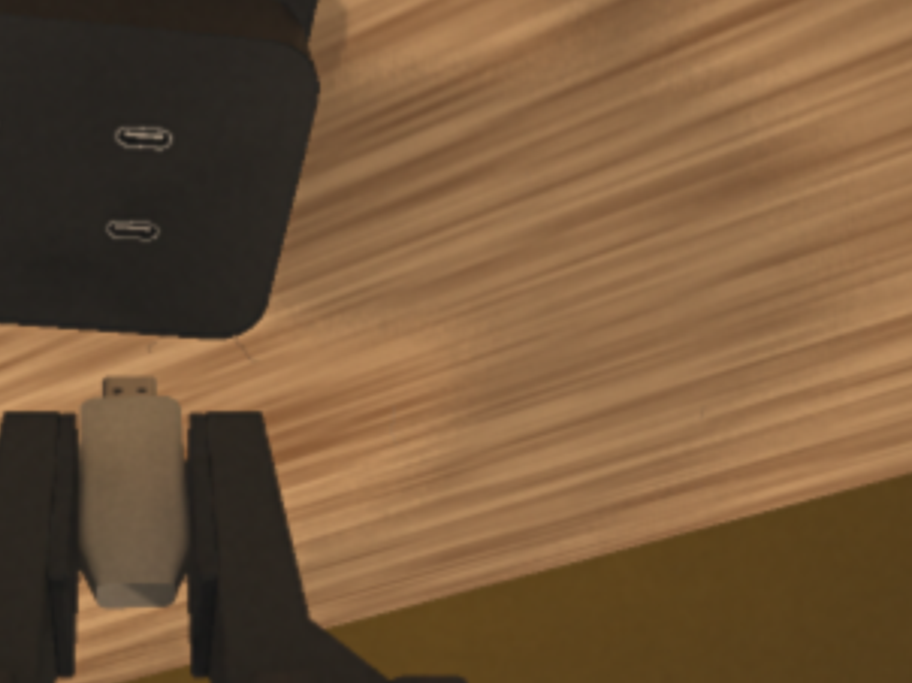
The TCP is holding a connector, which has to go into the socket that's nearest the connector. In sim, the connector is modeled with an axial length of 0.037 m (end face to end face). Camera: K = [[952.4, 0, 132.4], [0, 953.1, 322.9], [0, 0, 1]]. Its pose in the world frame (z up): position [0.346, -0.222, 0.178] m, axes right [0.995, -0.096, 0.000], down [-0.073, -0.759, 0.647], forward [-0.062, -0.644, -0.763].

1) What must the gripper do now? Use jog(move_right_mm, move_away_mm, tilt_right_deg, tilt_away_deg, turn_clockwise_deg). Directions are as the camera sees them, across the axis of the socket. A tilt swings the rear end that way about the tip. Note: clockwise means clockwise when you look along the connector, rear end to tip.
jog(0.5, 2.7, -1, -2, 6)

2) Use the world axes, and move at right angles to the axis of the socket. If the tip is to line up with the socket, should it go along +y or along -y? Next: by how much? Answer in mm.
2.7 mm -y

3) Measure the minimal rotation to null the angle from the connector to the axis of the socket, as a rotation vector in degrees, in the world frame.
[-2, -1, 0]

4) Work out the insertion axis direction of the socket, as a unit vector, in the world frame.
[0.00, 0.00, -1.00]

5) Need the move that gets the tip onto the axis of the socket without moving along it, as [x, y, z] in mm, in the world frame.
[0.3, -2.7, 0.0]
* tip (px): [129, 380]
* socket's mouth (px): [132, 230]
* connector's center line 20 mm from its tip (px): [132, 486]
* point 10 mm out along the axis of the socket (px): [132, 261]
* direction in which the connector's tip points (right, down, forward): [-0.02, -0.68, 0.74]
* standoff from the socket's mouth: 43.7 mm
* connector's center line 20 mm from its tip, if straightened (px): [128, 482]
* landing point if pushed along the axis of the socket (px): [129, 218]
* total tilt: 3°
